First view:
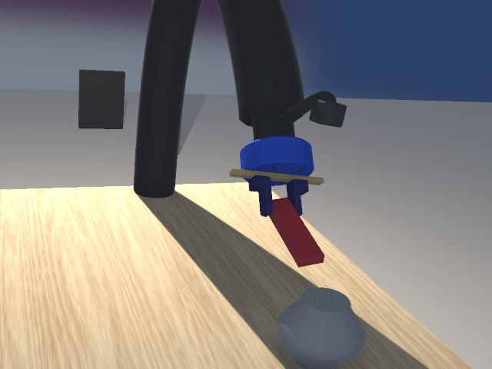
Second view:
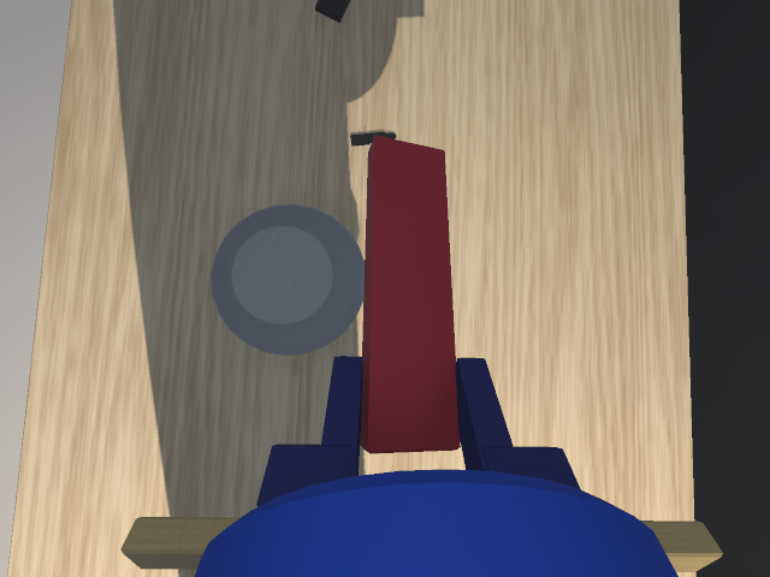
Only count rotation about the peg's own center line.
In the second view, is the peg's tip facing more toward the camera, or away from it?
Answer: away
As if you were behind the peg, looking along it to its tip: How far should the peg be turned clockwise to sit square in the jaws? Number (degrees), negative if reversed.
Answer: -15.4
